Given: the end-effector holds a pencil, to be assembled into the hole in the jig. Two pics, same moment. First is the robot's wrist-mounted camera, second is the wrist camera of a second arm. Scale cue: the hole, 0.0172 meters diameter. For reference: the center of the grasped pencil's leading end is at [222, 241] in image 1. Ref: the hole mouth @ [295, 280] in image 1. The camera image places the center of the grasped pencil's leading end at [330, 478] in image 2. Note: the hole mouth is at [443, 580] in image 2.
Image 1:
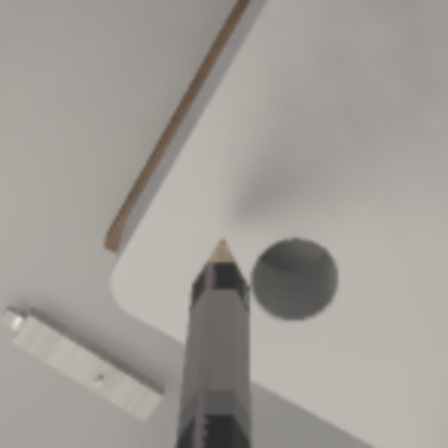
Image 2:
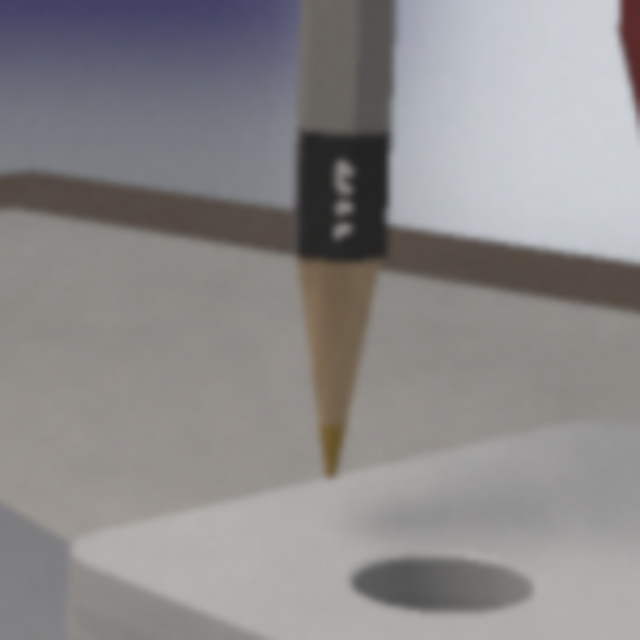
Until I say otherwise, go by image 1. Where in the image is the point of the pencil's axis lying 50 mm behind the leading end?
[217, 352]
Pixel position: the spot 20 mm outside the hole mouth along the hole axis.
[299, 321]
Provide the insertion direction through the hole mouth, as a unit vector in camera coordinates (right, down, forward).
[0.03, -0.51, 0.86]
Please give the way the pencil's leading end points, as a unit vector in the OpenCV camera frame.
[0.03, -0.51, 0.86]
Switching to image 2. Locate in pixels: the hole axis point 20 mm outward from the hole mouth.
[451, 370]
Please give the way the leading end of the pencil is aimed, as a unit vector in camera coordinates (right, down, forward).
[-0.04, 1.00, 0.07]
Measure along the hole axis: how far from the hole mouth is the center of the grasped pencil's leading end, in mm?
6 mm
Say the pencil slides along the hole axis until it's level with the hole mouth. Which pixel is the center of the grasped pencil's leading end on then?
[328, 533]
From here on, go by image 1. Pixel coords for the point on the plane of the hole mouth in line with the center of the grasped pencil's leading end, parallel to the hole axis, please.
[223, 231]
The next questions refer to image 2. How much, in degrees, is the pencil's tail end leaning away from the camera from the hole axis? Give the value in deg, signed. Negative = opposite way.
0
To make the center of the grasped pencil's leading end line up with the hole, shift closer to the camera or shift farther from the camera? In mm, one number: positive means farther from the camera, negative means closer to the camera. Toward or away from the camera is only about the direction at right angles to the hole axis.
-13
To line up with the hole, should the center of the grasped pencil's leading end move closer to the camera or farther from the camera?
Closer
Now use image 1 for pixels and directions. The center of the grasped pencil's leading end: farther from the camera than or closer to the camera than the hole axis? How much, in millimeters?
Closer, 11 mm
